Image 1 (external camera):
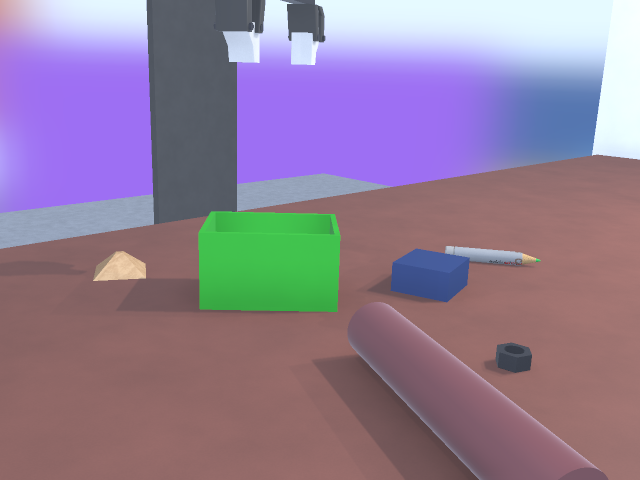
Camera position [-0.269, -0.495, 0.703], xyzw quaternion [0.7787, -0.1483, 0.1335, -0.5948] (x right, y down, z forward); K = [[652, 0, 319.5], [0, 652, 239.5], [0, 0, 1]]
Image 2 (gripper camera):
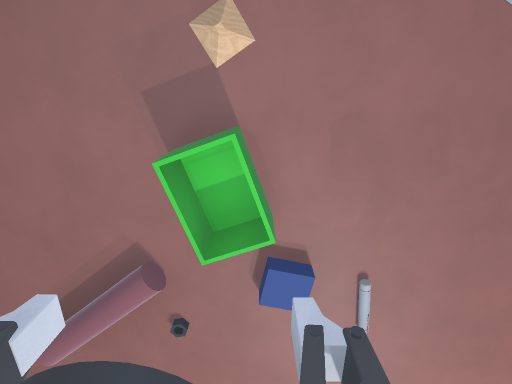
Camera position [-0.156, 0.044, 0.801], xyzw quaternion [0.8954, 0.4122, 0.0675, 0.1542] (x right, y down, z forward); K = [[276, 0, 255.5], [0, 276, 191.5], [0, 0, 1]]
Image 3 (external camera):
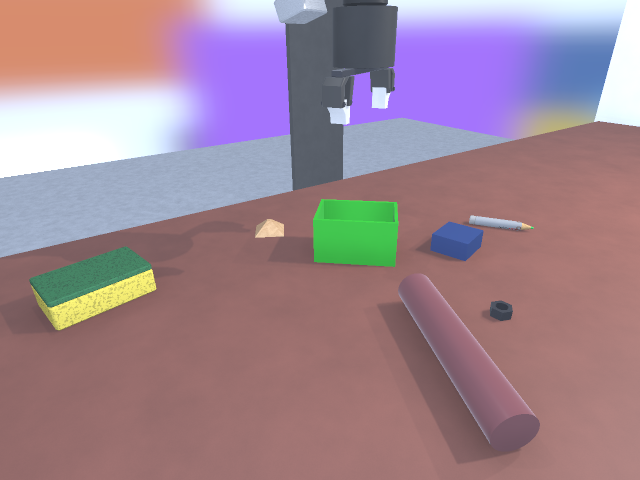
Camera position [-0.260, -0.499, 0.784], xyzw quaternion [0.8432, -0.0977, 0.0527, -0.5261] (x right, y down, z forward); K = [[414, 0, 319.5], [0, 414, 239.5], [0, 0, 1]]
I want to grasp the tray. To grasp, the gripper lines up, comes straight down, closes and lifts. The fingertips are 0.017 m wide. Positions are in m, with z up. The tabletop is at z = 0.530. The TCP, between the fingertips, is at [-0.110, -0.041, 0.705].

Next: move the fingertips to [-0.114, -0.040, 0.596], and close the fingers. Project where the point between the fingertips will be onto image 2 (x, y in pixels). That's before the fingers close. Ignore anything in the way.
[212, 208]

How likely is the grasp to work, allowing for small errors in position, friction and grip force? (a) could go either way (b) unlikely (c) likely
b

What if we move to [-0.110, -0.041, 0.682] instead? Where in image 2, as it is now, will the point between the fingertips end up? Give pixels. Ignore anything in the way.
[188, 280]

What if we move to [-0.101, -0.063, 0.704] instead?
[158, 346]
